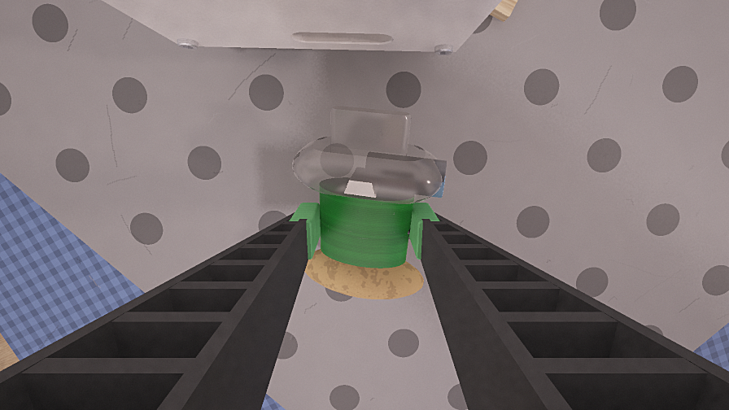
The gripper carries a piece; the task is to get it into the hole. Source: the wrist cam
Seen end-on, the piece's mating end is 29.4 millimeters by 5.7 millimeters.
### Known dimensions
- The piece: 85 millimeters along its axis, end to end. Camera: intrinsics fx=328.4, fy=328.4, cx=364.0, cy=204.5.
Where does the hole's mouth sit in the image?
(342,38)
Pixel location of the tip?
(370,110)
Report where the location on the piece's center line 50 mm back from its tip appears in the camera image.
(363,228)
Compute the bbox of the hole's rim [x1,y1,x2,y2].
[291, 32, 391, 44]
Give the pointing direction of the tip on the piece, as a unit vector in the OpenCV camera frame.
[0.05, -0.87, -0.49]
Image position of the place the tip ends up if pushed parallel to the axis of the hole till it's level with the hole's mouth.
(372,44)
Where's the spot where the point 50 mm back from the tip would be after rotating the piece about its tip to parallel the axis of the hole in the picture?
(367,246)
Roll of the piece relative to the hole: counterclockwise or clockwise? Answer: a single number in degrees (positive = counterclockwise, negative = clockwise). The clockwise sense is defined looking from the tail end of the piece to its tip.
11
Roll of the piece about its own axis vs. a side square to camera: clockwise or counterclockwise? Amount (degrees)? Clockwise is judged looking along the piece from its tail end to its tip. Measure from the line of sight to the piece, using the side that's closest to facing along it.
counterclockwise, 10°
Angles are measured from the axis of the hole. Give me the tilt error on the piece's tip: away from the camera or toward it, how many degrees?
Toward the camera, 20°
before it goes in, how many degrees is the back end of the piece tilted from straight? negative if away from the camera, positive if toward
-20°
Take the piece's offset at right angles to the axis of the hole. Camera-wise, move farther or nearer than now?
Nearer
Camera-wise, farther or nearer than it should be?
Farther
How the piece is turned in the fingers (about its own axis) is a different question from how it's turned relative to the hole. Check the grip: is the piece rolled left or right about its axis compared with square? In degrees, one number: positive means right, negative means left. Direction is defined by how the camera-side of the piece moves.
-11
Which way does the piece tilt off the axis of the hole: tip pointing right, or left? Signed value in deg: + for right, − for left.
1
